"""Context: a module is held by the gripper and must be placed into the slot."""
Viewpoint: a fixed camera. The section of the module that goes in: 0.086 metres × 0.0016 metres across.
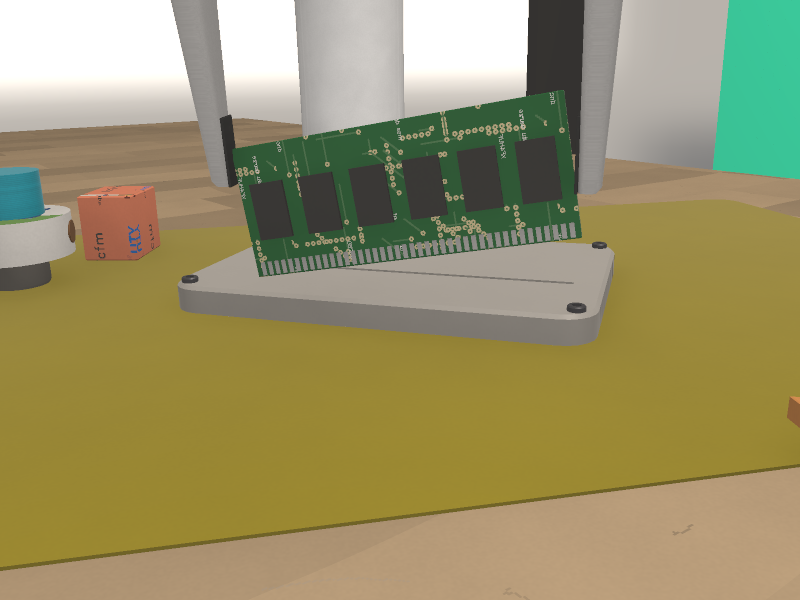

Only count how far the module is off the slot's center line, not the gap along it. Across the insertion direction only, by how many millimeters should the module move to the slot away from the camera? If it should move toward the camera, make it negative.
+40.6 mm
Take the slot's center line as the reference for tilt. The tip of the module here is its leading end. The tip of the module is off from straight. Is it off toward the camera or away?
toward
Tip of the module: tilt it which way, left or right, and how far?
9.1° to the left
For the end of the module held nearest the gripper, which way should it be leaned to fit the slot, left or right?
right
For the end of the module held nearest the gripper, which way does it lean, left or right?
left
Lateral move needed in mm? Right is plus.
5.9 mm
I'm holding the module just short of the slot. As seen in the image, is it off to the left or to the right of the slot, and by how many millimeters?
To the left, 5.9 mm
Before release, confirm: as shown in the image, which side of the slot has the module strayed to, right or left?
Left
